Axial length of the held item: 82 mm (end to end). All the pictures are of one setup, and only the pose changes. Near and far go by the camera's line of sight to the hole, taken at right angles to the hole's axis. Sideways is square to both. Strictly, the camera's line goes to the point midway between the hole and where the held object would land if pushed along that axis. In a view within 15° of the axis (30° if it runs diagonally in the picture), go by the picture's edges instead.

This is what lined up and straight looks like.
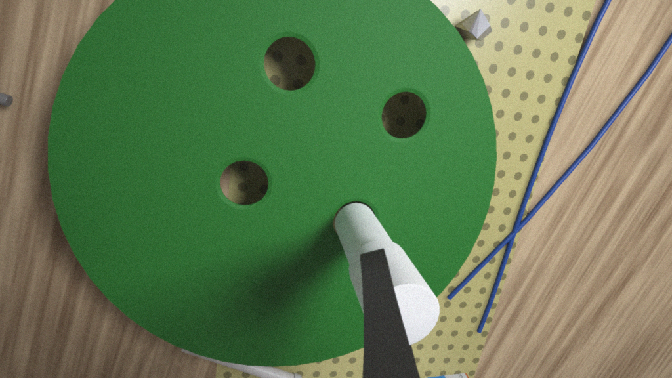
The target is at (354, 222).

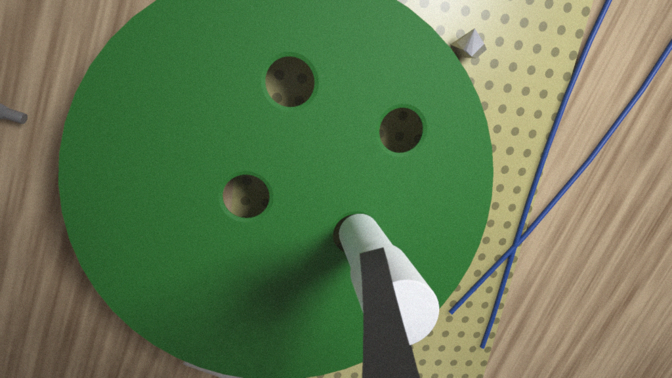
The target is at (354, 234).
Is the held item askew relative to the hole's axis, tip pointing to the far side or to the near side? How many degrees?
far side, 3°
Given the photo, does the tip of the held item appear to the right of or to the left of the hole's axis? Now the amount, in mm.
right, 3 mm
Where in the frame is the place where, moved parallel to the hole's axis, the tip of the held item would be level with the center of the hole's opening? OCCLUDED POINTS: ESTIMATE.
(358, 232)

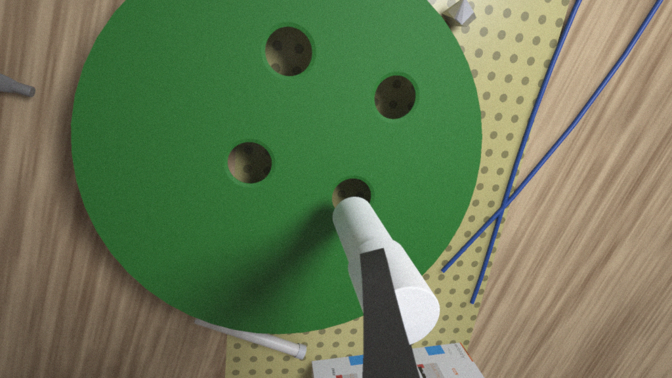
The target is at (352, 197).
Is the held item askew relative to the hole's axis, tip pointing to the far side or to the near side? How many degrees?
near side, 2°
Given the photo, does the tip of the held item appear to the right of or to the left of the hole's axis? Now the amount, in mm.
left, 5 mm
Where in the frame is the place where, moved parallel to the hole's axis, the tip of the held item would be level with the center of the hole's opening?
(345, 201)

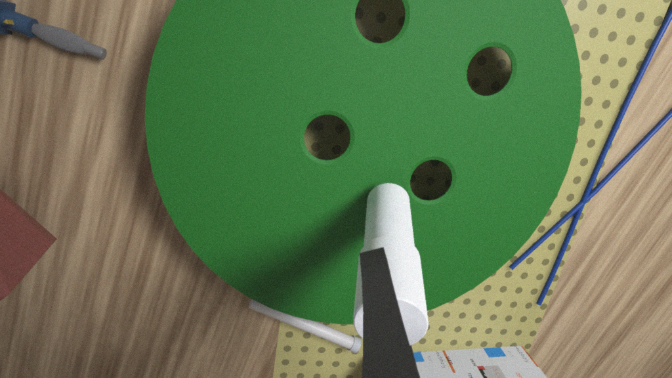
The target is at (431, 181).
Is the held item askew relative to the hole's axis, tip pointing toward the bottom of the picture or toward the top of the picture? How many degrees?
up, 9°
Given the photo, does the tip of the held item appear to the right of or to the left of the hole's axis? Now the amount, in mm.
left, 25 mm
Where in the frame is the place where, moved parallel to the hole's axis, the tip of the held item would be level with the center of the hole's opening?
(385, 197)

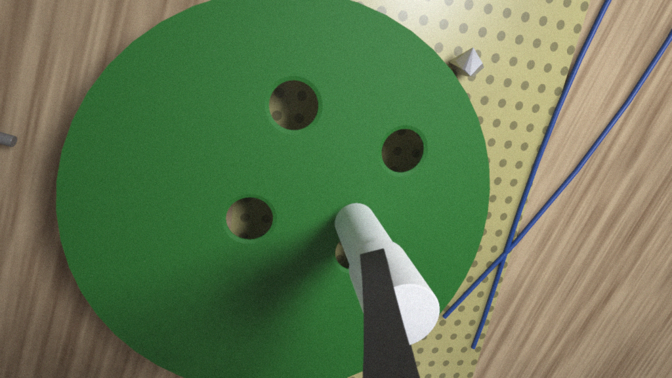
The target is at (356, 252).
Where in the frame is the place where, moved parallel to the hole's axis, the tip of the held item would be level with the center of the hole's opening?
(354, 221)

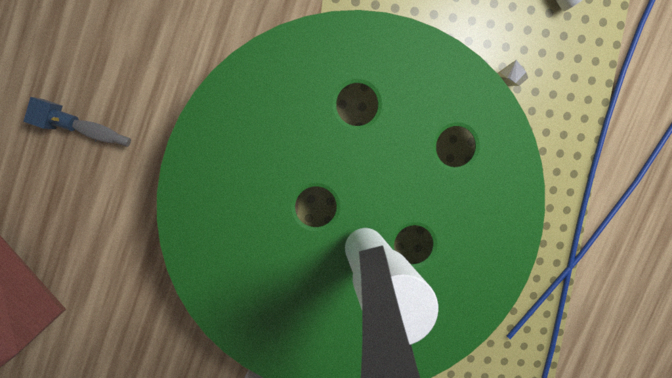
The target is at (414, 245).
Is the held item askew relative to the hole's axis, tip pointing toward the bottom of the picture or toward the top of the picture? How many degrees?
0°
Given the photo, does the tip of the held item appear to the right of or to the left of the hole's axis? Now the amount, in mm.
left, 31 mm
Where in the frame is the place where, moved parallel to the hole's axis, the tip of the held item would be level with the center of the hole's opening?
(362, 243)

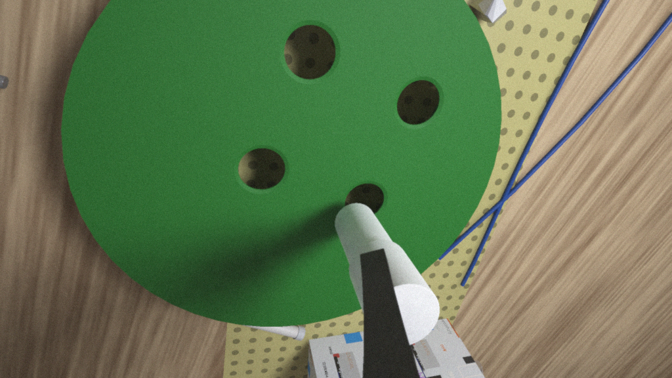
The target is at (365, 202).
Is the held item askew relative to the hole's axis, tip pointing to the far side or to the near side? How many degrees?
far side, 11°
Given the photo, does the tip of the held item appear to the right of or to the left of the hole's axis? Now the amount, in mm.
left, 10 mm
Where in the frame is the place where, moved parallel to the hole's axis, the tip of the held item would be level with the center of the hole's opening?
(348, 209)
